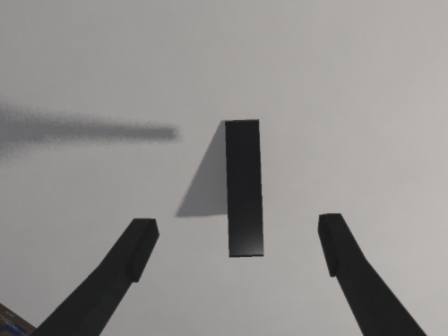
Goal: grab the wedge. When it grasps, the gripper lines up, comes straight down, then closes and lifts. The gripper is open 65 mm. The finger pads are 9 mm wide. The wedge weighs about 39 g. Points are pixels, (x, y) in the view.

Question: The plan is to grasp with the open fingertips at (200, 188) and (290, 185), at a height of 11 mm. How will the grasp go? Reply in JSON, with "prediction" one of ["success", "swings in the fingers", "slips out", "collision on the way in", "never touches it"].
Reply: {"prediction": "success"}
